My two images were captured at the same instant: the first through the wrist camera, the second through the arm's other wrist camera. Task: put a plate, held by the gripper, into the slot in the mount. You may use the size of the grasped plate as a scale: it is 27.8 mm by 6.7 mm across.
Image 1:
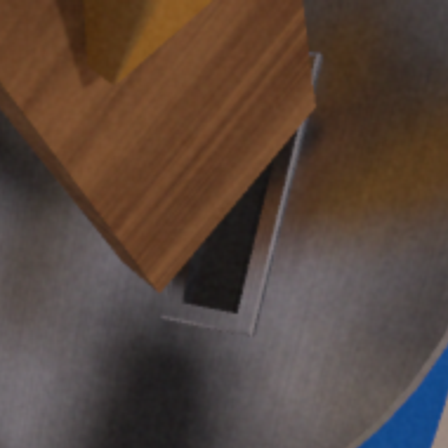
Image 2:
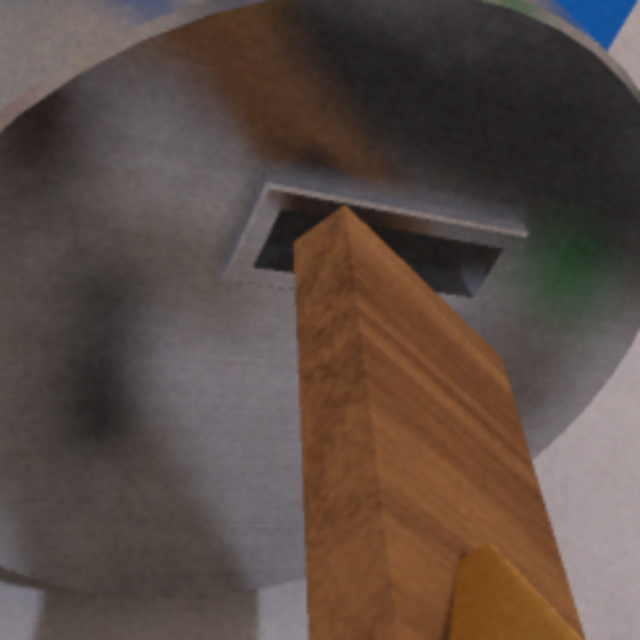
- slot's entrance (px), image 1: (235, 193)
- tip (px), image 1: (215, 187)
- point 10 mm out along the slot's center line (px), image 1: (217, 179)
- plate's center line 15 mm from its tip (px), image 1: (191, 128)
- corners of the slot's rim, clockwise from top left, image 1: (233, 66), (294, 72), (237, 313), (181, 302)
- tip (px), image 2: (403, 301)
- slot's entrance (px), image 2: (386, 257)
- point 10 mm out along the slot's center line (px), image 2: (416, 318)
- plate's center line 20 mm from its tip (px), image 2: (429, 440)
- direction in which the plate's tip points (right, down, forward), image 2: [-0.18, -0.52, 0.84]
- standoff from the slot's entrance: 6.1 mm
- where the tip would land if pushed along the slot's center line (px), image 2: (385, 265)
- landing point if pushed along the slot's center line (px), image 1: (226, 196)

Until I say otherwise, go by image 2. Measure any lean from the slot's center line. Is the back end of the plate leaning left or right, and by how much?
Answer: Left, 10°

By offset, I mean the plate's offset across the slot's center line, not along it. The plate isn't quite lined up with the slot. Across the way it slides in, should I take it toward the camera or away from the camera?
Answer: toward

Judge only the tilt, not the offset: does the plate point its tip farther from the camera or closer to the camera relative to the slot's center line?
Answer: farther

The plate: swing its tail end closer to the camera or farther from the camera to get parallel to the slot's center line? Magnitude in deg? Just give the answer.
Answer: 10° farther

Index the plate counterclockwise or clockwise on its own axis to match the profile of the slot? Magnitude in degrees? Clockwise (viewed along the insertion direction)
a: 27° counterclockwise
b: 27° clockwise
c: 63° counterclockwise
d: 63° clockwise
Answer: a

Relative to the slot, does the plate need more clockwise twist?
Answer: No.
